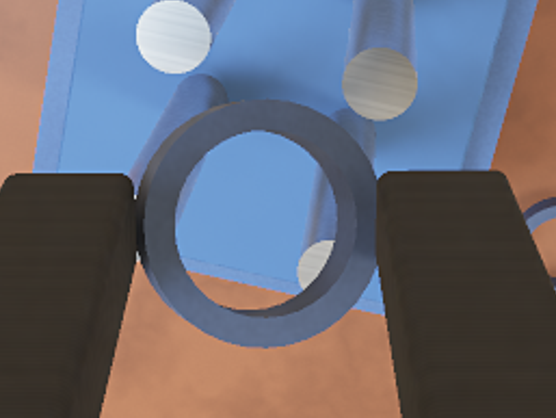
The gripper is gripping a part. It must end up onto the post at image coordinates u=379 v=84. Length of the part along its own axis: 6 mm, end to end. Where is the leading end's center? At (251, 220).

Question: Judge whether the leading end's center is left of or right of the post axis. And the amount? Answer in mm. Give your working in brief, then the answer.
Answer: Leading end at (251, 220), post at (379, 84)
Gap along the axis ≈ 35.9 mm
Pushed straight on, it lands at (279, 119)
Its miss has a component of 92.3 px left
Scale that way ≈ 7.82 px/mm
Offset = 92.3 / 7.82 = 11.8 mm
So: left, 11.8 mm

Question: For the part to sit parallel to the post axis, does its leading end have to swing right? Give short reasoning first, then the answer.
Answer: Leading end at (251, 220)
10 mm back along its center line: (276, 226)
If it were straight, that would be at (240, 257)
The difference has a component of 30.3 px right
At about 10.31 px/mm, that's 30.3 / 10.31 = 2.9 mm
Its back end leans asin(2.9 / 10) = 17° that way, so its leading end points left
So: yes

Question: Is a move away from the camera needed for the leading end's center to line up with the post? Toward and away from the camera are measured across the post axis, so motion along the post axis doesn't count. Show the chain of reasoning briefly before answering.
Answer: Leading end at (251, 220), post at (379, 84)
Gap along the axis ≈ 35.9 mm
Pushed straight on, it lands at (279, 119)
Its miss has a component of 51.7 px away from the camera
Scale that way ≈ 7.54 px/mm
Offset = 51.7 / 7.54 = 6.9 mm
So: no

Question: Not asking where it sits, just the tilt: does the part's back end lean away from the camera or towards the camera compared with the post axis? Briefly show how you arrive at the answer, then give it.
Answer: Leading end at (251, 220)
10 mm back along its center line: (276, 226)
If it were straight, that would be at (240, 257)
The difference has a component of 32.7 px towards the camera
At about 9.52 px/mm, that's 32.7 / 9.52 = 3.4 mm
Its back end leans asin(3.4 / 10) = 20° that way, so its leading end points away from the camera
So: towards
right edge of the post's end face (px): (416, 90)
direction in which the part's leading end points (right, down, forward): [-0.27, -0.05, 0.96]
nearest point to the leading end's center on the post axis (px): (374, 178)
